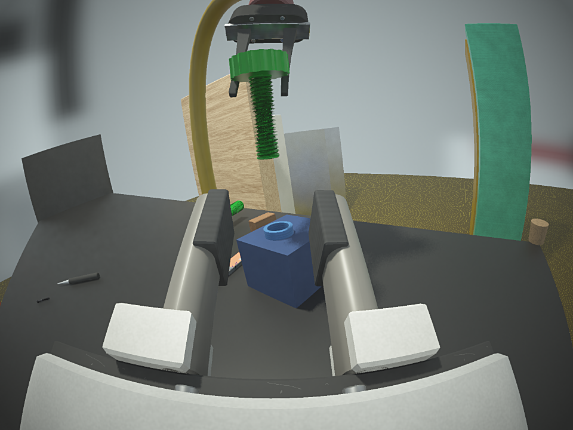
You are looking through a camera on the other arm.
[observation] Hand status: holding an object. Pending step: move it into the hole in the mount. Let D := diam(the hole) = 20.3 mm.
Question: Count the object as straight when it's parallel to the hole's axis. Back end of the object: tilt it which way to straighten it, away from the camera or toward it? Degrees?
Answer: Away from the camera, 3°

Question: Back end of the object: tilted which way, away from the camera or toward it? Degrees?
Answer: Toward the camera, 3°

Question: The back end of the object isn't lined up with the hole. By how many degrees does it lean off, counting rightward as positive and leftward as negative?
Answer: +3°

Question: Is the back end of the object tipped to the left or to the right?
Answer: right

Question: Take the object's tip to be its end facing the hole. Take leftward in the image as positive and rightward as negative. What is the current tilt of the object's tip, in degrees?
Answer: 3°
